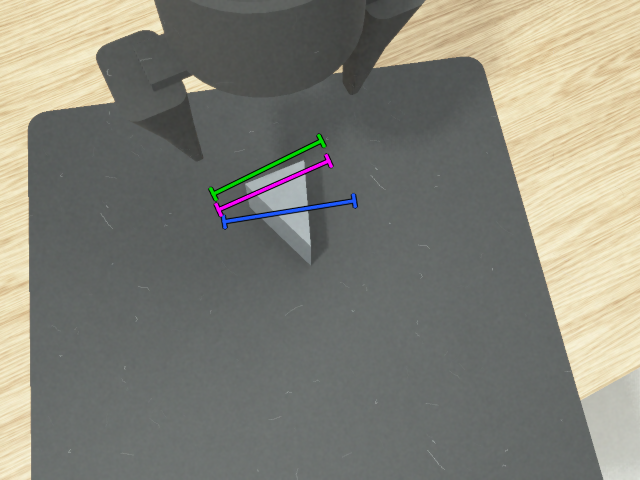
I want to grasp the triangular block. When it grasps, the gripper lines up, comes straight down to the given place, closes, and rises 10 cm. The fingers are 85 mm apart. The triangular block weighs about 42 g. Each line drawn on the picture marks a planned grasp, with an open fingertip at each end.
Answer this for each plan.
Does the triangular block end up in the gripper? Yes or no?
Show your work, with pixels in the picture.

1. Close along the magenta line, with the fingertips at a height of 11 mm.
Open fingertips: (218, 209) and (328, 160)
Way in: clear.
The fingers overlap it by 26 mm from their tips.
Width at the pads: 42 mm
Once gripped, the pads press on it head-on.
Weight: about 42 g
Center of mass: (287, 207), 19 mm horizontally from the middle of where it's gripped
The pads can hold that.
Answer: Yes
